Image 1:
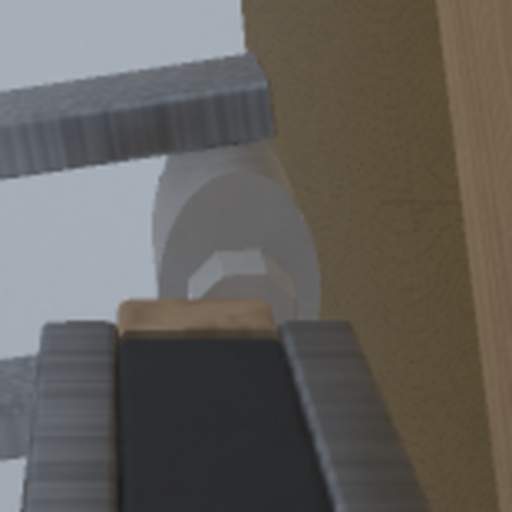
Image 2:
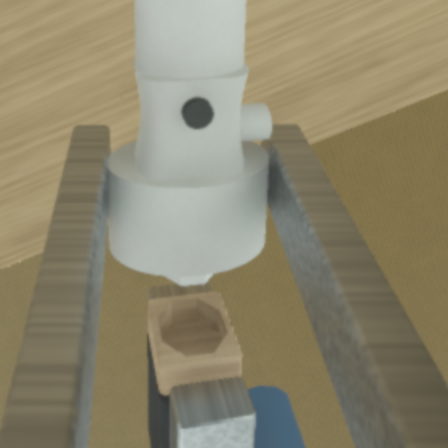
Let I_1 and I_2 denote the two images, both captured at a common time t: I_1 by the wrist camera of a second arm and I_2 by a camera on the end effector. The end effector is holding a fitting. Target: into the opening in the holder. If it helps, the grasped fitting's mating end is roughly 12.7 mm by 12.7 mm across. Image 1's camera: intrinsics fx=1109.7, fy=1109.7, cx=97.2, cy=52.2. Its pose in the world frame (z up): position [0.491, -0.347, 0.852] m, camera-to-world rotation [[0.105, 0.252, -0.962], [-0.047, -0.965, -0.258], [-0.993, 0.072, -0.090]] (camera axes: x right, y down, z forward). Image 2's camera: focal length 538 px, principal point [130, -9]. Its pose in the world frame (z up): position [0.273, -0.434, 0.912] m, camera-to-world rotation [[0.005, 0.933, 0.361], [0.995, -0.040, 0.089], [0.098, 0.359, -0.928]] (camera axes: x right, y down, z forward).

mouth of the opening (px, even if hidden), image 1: [192, 365]
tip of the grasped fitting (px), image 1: [244, 320]
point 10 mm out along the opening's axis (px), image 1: [186, 322]
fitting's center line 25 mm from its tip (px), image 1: [223, 234]
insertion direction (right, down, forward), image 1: [-0.01, 0.26, -0.97]
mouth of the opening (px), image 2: [192, 325]
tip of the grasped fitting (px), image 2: [187, 263]
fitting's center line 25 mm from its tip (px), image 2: [188, 162]
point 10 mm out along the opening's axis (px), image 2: [192, 286]
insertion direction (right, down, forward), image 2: [0.02, 0.97, 0.25]
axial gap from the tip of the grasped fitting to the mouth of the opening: 9.4 mm
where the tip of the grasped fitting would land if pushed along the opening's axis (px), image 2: [186, 298]
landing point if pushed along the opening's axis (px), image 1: [255, 361]

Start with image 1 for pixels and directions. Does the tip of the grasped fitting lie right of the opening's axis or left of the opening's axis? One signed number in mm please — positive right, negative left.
7.0

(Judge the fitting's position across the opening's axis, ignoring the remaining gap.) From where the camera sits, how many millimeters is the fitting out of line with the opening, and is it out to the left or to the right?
7.0 mm, to the right

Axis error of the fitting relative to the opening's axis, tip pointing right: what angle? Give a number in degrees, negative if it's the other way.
0

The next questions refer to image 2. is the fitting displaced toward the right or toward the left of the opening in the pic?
toward the left

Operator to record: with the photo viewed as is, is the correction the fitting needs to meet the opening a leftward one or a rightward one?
Rightward

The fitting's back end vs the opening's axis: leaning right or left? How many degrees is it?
0°
